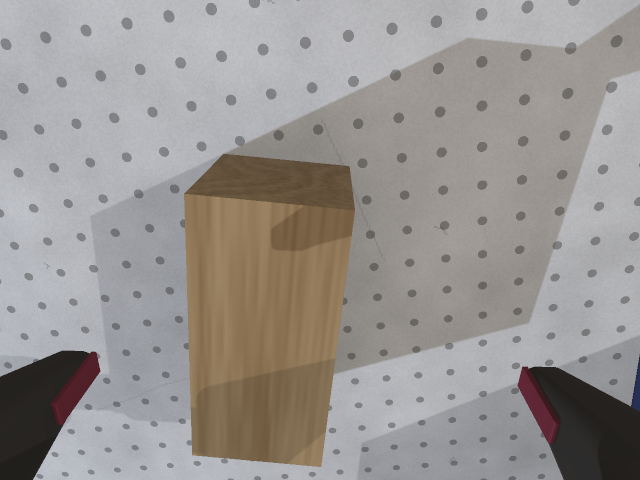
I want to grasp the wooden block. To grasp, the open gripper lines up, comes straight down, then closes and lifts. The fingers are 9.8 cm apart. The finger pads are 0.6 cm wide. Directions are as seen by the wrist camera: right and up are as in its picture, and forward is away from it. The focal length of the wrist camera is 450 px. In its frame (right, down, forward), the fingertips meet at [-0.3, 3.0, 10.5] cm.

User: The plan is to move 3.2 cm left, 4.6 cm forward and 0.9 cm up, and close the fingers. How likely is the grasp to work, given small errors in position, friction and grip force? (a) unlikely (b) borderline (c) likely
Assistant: c
